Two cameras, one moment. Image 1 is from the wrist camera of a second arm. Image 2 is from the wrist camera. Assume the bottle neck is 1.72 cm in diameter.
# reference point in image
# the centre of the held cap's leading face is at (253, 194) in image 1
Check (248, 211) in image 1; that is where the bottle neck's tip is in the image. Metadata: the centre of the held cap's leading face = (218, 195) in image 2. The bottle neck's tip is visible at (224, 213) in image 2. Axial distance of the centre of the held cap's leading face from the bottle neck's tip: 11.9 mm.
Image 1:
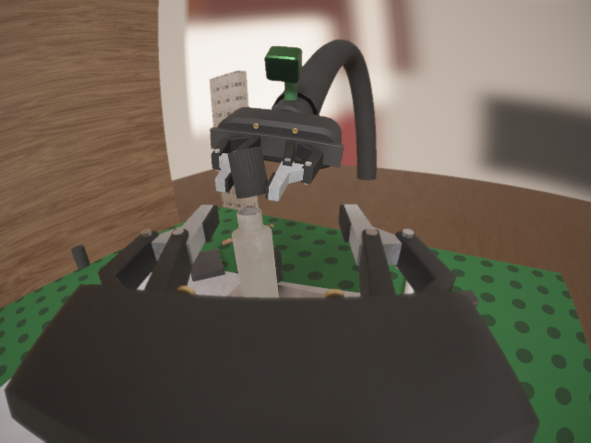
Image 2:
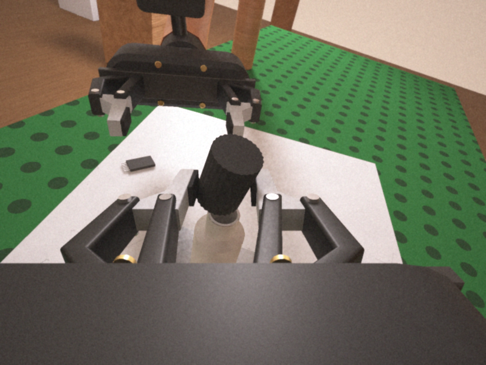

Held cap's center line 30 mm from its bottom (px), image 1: (244, 150)
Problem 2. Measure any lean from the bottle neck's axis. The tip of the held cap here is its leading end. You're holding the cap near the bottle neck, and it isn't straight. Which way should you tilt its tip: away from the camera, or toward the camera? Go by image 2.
toward
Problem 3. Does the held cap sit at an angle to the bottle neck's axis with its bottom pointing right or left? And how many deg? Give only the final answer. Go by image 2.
Left, 9 deg
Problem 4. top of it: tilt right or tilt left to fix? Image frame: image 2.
left
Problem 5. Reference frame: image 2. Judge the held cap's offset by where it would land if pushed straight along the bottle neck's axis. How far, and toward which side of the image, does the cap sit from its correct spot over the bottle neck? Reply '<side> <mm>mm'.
left 5mm
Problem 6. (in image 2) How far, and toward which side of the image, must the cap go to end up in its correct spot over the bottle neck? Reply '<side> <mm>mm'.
right 5mm
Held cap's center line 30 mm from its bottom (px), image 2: (238, 153)
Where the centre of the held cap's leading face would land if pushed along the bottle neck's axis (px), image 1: (255, 211)
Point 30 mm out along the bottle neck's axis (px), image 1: (244, 168)
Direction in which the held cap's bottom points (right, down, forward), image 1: [0.18, 0.96, 0.23]
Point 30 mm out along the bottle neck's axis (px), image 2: (234, 169)
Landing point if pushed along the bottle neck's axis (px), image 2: (215, 211)
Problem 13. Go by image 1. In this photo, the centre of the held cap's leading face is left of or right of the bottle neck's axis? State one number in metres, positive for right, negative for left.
0.004
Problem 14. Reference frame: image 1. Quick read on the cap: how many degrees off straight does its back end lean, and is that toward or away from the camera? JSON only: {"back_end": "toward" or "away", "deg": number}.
{"back_end": "away", "deg": 9}
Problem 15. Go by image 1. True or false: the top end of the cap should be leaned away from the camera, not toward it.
False
